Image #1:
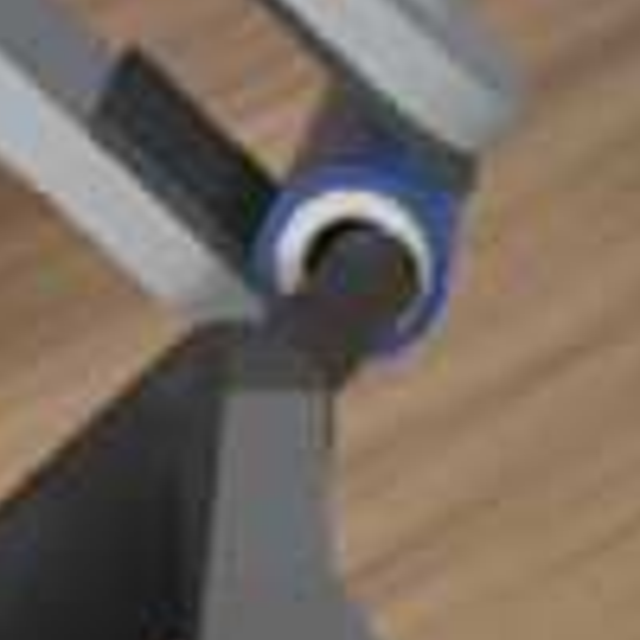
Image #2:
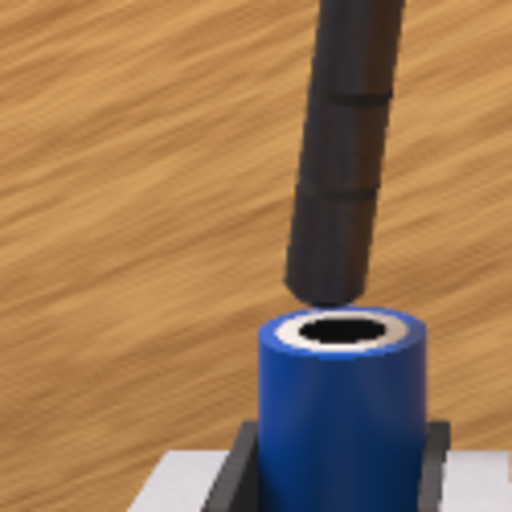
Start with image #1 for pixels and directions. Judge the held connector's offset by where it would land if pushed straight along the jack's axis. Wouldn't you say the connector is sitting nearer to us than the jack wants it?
Yes

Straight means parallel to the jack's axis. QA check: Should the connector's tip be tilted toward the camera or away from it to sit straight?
The tip should be tilted 4° away from the camera.

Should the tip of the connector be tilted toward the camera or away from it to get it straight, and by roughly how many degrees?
Away from the camera, 4°

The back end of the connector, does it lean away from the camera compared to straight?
Yes

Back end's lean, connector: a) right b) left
b

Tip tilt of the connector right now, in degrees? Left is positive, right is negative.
-10°

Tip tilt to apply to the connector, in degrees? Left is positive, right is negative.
+10°

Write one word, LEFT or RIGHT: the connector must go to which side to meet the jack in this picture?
LEFT

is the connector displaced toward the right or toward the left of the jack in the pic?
toward the right

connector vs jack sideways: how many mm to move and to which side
2 mm, left
